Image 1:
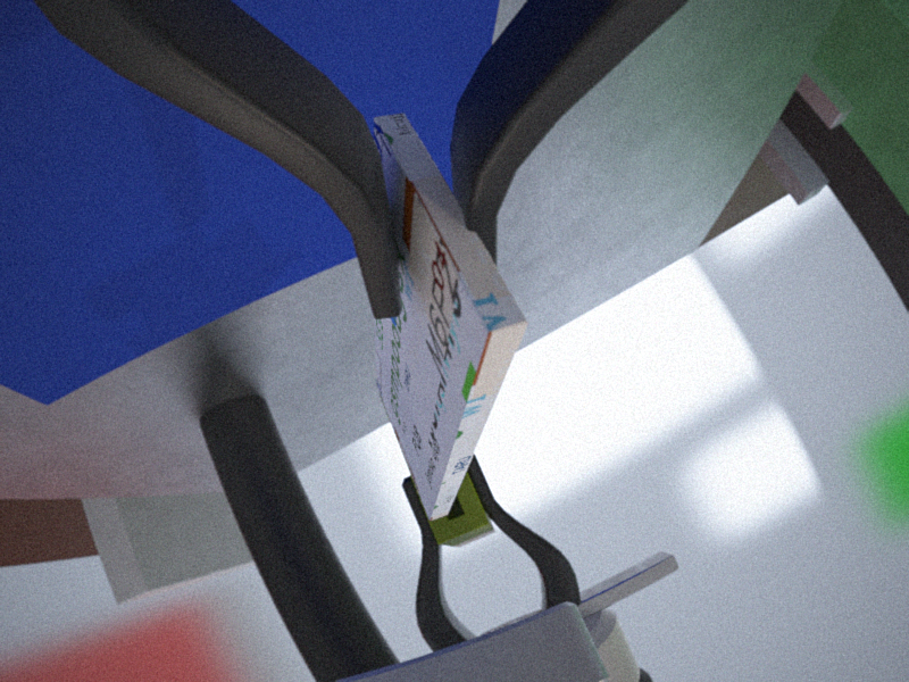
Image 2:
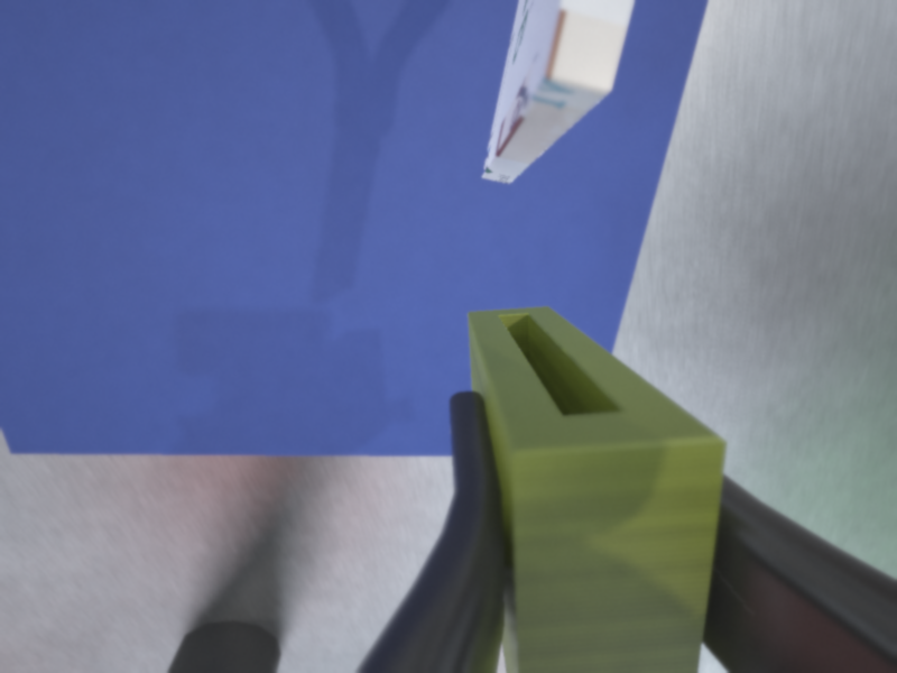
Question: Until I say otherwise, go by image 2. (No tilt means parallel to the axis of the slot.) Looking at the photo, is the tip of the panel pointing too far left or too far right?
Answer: It's pointing too far left.
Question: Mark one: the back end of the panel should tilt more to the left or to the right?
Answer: left
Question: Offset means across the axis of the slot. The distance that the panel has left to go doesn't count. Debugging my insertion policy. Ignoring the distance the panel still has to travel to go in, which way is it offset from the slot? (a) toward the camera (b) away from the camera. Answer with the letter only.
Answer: a
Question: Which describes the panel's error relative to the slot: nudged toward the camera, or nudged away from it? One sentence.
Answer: It's nudged toward the camera.
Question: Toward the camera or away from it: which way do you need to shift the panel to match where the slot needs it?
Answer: Away
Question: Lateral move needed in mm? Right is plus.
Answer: 2 mm
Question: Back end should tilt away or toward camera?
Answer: toward
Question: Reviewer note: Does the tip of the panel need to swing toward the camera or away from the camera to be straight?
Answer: The tip needs to swing 6.5° away from the camera.
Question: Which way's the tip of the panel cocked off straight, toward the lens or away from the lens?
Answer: Toward
